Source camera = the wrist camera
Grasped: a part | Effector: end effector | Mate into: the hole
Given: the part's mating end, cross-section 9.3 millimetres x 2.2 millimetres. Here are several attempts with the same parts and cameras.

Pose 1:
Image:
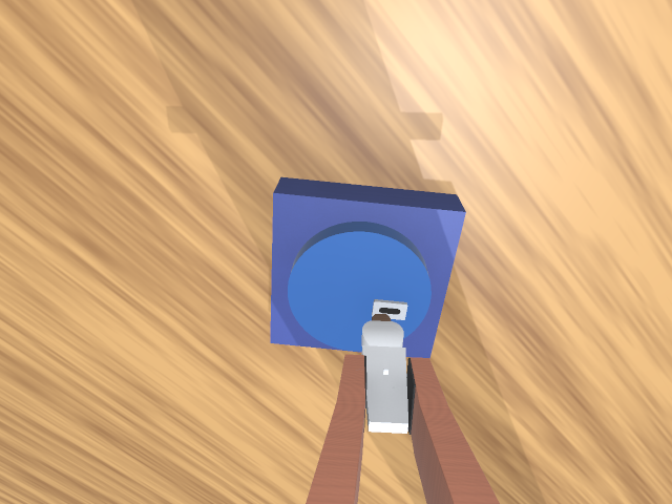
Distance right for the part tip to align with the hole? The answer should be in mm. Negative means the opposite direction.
4.5
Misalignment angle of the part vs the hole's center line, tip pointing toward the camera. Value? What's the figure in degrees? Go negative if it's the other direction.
0
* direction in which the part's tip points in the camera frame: [0.05, -0.48, 0.88]

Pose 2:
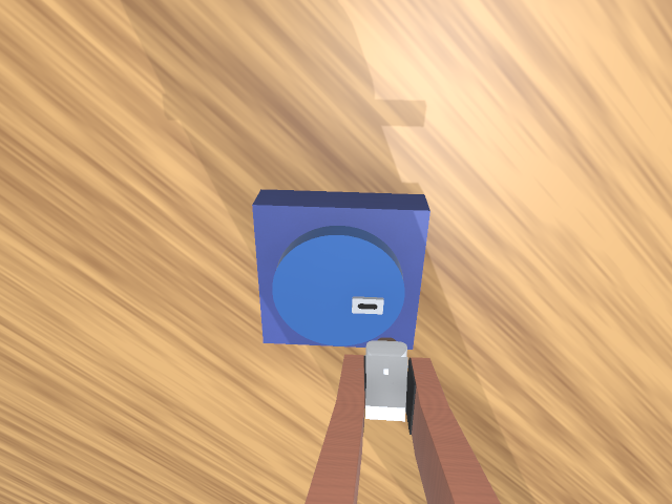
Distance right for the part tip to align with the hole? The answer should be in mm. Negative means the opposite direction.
-8.9
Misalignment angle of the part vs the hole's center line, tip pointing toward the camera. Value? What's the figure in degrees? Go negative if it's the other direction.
-17
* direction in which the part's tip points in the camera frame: [0.12, -0.20, 0.97]

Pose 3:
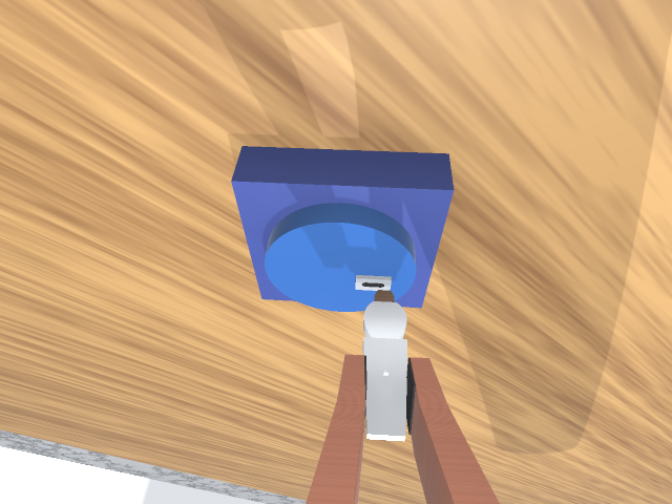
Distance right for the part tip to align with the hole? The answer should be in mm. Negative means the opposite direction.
-5.2
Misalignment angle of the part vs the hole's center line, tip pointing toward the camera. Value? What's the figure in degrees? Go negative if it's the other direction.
-3
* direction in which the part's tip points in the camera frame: [0.06, -0.75, 0.66]

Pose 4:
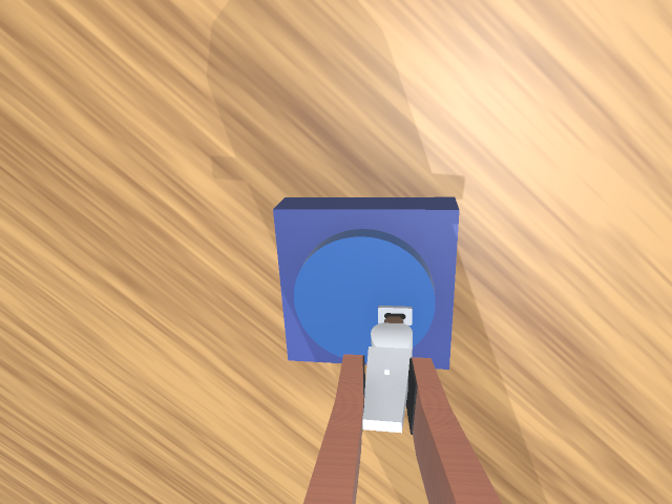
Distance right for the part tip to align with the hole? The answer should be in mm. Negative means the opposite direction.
0.3
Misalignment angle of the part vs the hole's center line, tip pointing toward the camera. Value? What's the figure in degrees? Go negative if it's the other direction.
5
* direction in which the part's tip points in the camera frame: [0.18, -0.45, 0.88]
